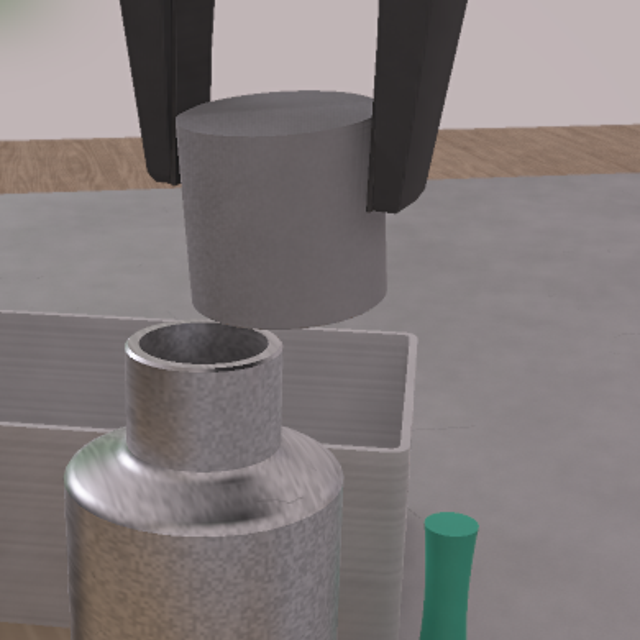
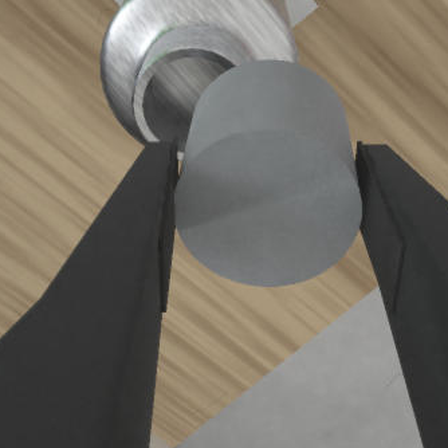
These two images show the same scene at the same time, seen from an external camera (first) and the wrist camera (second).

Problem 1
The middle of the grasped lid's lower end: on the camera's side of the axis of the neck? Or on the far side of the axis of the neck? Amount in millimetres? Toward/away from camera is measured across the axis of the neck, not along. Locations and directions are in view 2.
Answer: far side, 0.8 mm
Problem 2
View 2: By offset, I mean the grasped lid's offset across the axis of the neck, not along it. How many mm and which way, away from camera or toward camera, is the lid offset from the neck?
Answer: 0.8 mm away from the camera.
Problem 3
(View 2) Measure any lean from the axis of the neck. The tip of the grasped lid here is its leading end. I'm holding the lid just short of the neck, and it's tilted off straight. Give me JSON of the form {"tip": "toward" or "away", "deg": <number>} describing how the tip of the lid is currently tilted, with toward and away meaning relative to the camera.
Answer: {"tip": "toward", "deg": 5}
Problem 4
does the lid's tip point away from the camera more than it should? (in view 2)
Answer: no
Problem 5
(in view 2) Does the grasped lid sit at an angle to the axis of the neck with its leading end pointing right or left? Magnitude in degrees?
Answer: right, 3°
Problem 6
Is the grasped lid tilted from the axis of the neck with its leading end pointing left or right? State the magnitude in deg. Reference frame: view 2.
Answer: right, 3°
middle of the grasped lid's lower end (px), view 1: [289, 294]
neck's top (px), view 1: [203, 342]
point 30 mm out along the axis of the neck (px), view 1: [203, 169]
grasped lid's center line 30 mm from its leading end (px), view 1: [278, 112]
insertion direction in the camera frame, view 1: [-0.01, 0.94, 0.35]
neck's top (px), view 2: [193, 107]
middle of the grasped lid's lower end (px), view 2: [269, 132]
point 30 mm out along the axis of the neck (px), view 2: [183, 165]
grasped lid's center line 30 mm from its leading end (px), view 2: [266, 213]
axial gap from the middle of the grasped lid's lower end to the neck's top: 11.1 mm
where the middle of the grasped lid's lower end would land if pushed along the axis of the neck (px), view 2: [267, 113]
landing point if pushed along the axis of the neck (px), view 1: [287, 357]
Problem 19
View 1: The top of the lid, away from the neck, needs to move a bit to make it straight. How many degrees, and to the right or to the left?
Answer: 5° to the right
